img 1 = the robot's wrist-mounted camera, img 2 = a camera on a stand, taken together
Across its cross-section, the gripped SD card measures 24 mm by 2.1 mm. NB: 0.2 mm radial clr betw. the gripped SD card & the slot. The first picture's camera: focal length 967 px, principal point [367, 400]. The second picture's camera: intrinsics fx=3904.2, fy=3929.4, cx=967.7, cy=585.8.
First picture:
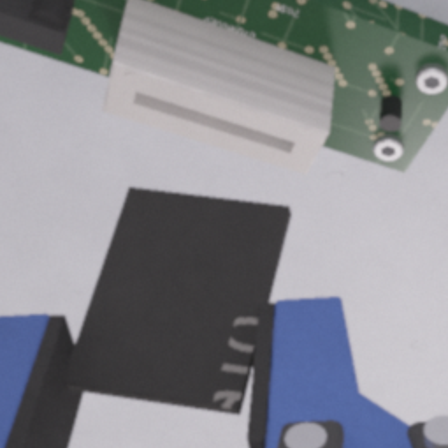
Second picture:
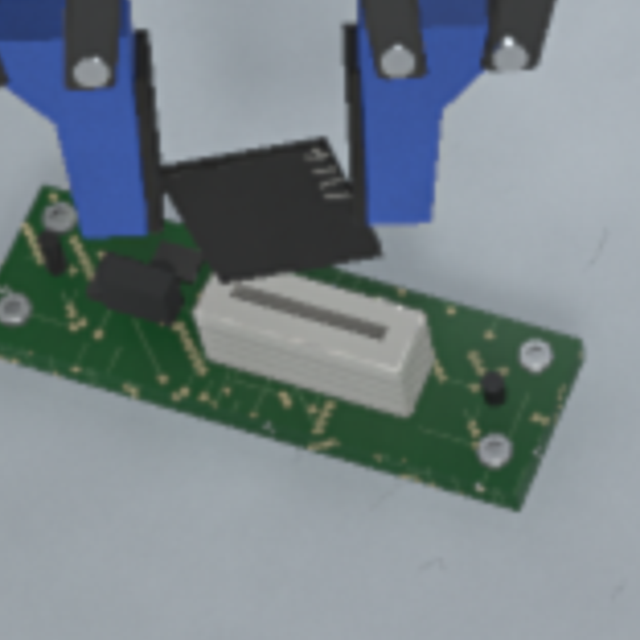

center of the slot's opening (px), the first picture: [215, 123]
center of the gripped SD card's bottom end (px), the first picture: [210, 199]
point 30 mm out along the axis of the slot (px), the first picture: [188, 289]
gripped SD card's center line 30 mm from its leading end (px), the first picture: [154, 385]
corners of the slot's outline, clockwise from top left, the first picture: [136, 91], [295, 142], [290, 153], [132, 103]
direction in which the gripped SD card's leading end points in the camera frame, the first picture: [0.18, -0.90, 0.40]
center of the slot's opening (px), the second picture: [309, 311]
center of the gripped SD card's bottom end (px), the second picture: [301, 265]
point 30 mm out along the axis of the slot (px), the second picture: [280, 200]
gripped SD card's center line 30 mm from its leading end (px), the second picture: [244, 163]
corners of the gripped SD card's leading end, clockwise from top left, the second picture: [220, 273], [382, 245], [383, 258], [221, 286]
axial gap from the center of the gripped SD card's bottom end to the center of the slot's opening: 13.8 mm
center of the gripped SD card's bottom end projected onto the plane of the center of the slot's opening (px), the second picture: [314, 315]
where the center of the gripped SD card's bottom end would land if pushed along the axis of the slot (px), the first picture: [222, 127]
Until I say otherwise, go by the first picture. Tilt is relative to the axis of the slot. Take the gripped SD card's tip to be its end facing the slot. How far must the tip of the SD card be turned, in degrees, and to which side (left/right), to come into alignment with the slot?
6.2 degrees, left
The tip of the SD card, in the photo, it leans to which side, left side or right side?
right
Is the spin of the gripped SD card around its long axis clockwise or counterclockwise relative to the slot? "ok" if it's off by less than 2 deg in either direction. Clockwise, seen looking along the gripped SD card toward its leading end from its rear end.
counterclockwise
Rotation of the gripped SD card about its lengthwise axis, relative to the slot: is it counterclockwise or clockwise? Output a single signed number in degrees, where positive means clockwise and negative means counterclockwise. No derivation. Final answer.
-25.2
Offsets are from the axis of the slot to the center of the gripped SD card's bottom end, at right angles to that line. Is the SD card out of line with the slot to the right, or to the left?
right
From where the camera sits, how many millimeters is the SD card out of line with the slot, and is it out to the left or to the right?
1.0 mm, to the right
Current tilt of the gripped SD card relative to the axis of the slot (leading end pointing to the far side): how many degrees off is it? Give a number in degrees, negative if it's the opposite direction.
-5.4
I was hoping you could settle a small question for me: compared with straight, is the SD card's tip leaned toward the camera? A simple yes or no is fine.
Yes
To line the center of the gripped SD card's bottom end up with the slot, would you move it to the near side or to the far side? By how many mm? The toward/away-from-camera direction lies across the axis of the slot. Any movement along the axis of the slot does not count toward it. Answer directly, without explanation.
near side, 0.5 mm
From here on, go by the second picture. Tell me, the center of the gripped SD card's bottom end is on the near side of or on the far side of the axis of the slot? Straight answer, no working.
near side
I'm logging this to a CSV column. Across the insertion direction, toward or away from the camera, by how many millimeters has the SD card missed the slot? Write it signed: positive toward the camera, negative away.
0.9
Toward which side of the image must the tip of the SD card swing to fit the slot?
Left
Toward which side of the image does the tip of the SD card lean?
Right
